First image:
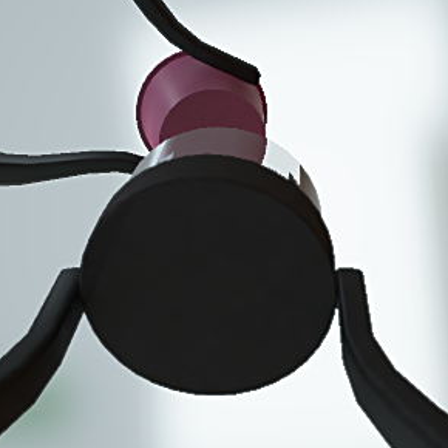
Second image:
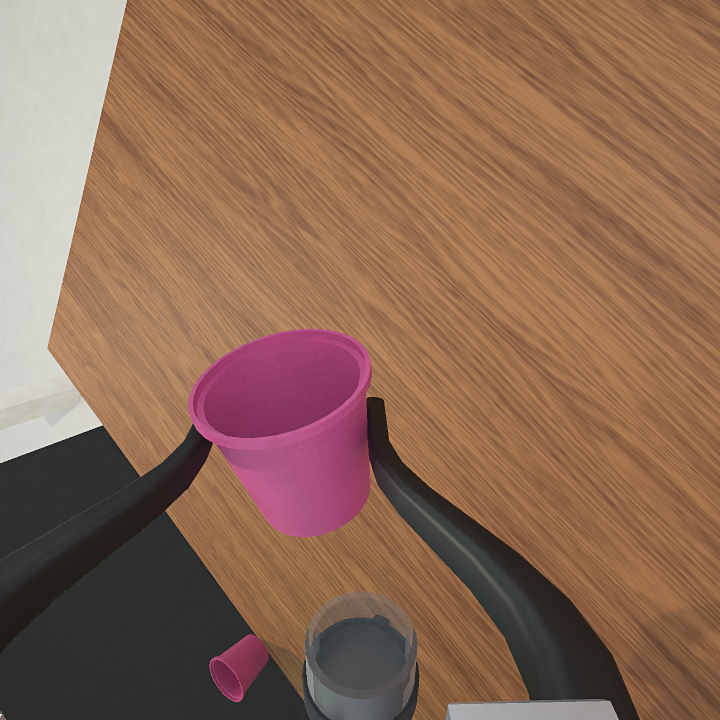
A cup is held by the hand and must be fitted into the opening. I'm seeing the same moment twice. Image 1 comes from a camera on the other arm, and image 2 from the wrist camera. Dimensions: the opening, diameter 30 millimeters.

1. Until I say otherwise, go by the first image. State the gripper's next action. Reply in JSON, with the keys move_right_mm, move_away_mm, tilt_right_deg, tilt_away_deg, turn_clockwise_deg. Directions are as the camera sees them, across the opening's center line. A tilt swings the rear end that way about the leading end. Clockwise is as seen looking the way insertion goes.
{"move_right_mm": 5.3, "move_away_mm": -11.0, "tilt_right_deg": 9, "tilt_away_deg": -9, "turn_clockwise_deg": 0}
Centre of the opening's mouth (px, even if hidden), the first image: [222, 221]
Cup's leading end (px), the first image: [213, 143]
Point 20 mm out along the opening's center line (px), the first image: [231, 175]
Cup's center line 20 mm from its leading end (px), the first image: [206, 124]
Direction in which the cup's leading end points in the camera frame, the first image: [0.19, 0.34, -0.92]
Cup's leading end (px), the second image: [316, 489]
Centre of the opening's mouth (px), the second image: [361, 639]
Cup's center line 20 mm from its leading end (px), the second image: [296, 429]
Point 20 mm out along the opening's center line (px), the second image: [361, 595]
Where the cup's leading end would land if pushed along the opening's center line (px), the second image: [322, 649]
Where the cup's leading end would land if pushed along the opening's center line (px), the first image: [180, 268]

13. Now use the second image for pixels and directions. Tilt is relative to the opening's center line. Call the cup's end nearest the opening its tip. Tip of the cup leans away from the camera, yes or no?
Yes

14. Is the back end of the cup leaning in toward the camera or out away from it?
toward
